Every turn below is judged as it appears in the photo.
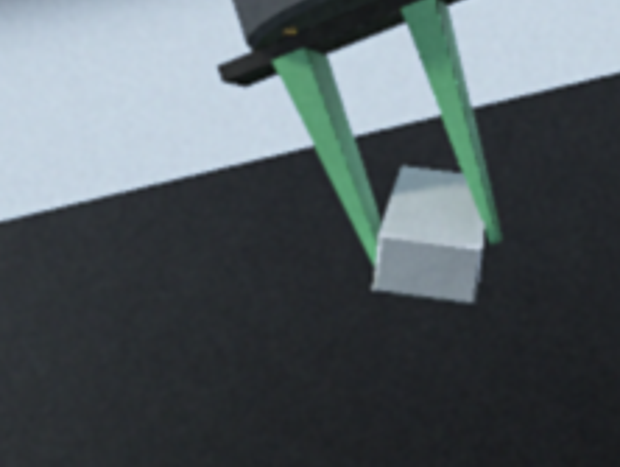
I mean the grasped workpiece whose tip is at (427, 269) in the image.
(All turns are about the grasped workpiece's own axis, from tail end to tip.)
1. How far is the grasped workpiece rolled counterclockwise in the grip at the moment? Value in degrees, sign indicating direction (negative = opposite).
-29
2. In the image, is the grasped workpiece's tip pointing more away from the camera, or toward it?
toward
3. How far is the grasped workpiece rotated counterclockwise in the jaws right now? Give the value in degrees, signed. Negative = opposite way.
-29
